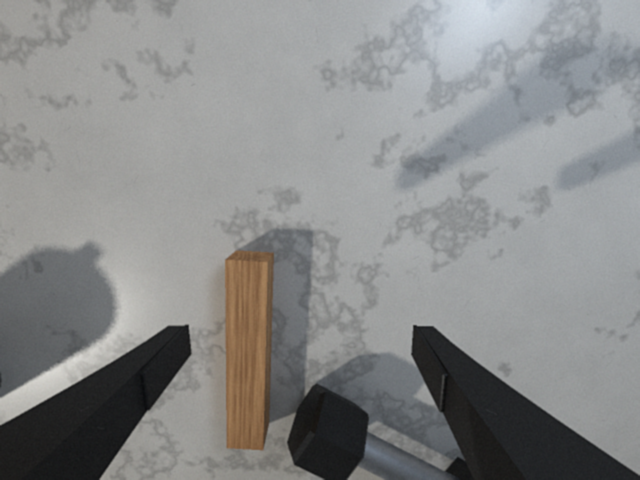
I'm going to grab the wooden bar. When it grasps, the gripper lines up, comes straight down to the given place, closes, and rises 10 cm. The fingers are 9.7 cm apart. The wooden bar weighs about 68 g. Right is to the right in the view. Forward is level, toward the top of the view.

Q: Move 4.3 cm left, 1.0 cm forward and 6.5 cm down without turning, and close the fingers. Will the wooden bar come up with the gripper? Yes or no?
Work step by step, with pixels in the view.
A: Open fingertips: [167, 270] and [316, 270]
Their height above the table: 3.3 cm
Way in: clear.
Between the pads: nothing. They close 0.7 cm short of it.
Answer: No

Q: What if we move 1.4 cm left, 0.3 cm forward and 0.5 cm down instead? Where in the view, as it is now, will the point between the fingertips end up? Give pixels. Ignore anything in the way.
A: [270, 327]

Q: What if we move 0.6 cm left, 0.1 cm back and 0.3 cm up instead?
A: [285, 344]

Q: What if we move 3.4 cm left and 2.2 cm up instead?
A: [202, 370]
